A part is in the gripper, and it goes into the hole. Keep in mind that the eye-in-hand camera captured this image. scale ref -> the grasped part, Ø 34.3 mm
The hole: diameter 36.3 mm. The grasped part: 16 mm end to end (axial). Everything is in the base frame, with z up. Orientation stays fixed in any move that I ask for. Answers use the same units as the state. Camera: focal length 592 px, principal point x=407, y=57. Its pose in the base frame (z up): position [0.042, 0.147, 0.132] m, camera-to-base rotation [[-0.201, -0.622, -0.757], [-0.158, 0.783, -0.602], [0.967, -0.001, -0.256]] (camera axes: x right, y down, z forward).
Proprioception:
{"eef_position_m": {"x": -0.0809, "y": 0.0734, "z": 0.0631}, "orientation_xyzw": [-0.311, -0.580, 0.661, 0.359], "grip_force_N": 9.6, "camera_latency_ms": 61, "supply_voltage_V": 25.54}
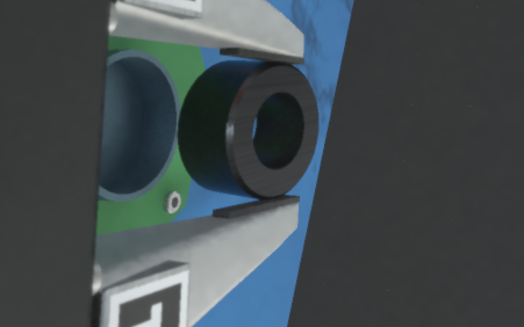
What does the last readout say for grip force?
9.6 N
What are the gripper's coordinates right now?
{"x": -0.0809, "y": 0.0734, "z": 0.0631}
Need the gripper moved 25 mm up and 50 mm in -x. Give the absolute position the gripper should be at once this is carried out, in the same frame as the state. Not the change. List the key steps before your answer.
Now at {"x": -0.0809, "y": 0.0734, "z": 0.0631}
Move by {"x": -0.0500, "y": 0.0000, "z": 0.0250}
x: -0.0809 - 0.0500 = -0.1309
y: 0.0734 + 0.0000 = 0.0734
z: 0.0631 + 0.0250 = 0.0881
Answer: {"x": -0.1309, "y": 0.0734, "z": 0.0881}
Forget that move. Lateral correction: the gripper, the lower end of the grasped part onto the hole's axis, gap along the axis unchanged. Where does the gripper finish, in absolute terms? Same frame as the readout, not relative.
{"x": -0.0778, "y": 0.0760, "z": 0.0631}
